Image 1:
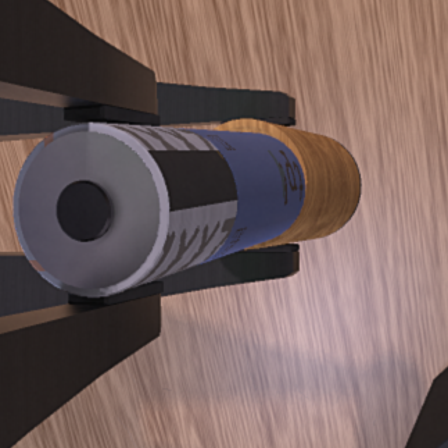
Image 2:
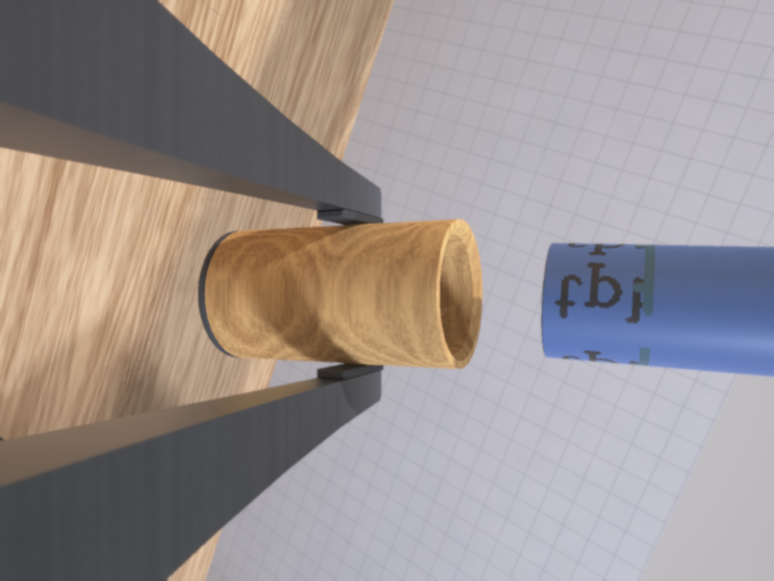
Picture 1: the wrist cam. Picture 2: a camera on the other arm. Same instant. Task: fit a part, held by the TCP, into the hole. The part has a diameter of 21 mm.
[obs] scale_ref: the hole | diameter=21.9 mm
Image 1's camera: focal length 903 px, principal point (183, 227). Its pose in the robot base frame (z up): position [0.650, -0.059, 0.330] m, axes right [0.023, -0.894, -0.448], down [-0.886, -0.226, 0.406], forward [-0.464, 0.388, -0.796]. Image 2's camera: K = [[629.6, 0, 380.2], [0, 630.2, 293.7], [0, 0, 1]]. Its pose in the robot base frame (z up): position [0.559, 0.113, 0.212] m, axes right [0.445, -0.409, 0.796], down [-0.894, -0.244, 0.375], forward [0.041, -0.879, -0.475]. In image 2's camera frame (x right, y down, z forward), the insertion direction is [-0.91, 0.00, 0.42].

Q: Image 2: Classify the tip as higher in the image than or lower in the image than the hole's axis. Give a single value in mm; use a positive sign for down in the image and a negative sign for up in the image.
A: 1
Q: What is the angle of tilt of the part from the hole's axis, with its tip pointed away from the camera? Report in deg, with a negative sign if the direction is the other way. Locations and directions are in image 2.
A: -3
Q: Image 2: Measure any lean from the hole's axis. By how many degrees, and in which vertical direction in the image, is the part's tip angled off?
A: 3° up
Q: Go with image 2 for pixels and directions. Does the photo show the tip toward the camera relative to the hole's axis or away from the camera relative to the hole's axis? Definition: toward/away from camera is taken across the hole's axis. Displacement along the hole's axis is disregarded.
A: Away
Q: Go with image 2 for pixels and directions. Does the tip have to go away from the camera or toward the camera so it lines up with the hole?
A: Toward
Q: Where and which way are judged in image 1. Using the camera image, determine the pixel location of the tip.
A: (252, 187)
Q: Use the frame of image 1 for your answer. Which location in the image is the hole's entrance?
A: (243, 184)
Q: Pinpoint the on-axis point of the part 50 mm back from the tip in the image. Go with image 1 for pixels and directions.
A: (151, 201)
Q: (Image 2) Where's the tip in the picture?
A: (548, 300)
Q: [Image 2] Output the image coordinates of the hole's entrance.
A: (462, 294)
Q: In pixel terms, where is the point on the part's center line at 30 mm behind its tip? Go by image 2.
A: (734, 309)
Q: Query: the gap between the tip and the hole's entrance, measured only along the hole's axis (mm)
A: 14 mm
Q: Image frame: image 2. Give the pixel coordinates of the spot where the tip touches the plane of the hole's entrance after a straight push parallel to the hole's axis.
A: (473, 299)
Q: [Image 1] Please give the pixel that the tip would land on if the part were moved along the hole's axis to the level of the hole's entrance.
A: (275, 188)
